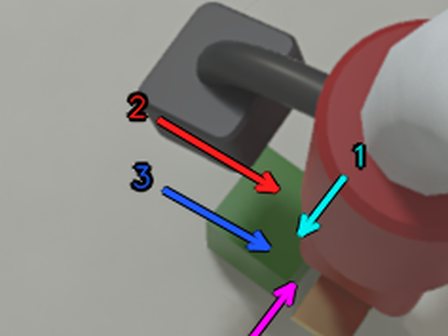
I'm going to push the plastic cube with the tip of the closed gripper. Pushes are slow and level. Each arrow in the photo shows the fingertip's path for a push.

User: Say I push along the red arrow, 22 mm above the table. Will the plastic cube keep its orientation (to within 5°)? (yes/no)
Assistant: no
